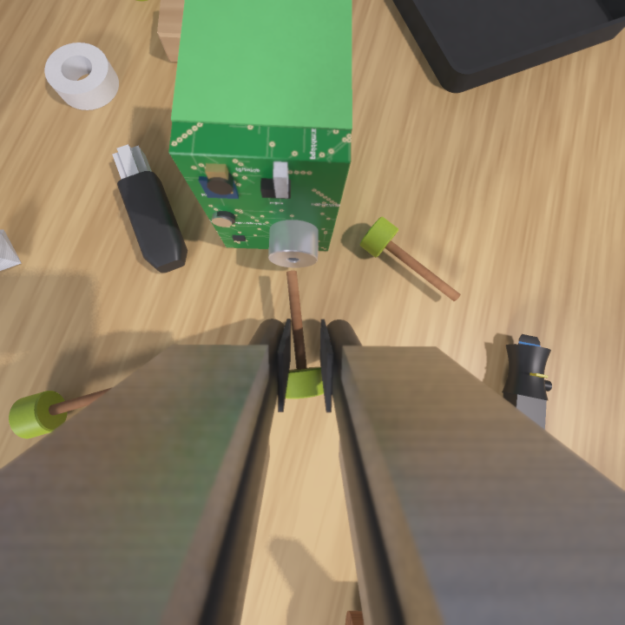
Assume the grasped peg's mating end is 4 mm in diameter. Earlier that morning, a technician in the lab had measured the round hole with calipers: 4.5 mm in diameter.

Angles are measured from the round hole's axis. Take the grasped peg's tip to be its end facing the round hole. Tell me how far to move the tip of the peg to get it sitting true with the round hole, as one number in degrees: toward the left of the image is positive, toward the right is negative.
-7.7°

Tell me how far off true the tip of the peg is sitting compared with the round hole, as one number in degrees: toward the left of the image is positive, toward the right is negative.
7.7°

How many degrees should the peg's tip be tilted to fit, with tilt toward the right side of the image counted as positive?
7.7°

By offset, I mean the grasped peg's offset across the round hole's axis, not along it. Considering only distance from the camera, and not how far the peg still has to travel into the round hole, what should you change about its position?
Move it closer to the camera

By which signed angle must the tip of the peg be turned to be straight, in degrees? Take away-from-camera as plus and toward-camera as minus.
+2.5°

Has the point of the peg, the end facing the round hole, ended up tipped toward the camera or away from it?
Toward the camera
